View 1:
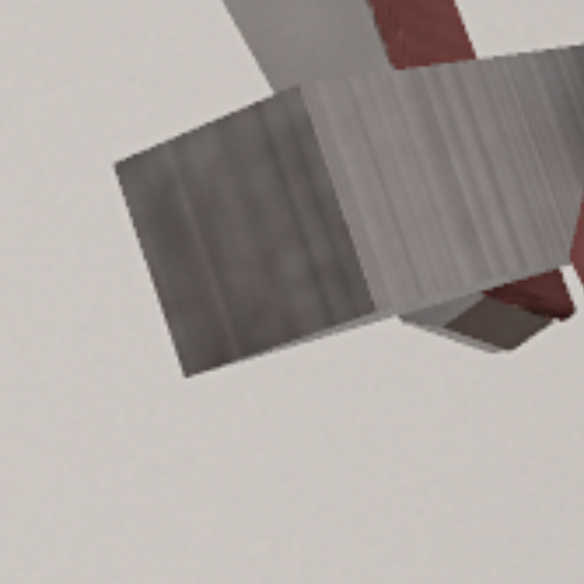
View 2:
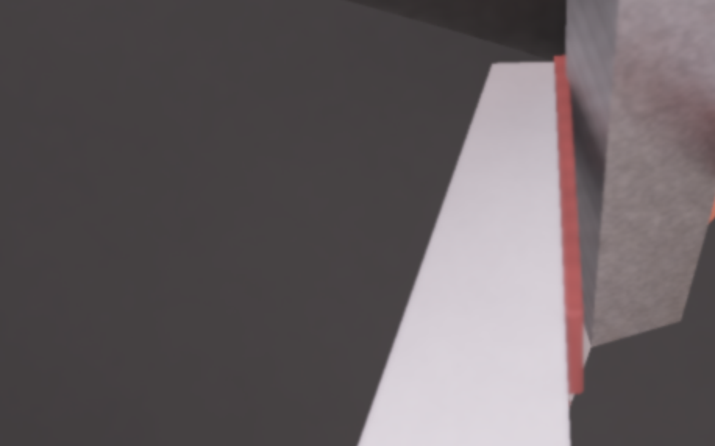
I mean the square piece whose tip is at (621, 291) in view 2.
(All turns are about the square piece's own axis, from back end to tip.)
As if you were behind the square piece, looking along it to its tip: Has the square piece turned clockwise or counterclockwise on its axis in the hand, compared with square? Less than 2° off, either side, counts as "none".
counterclockwise
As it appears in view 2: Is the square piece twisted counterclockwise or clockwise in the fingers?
counterclockwise
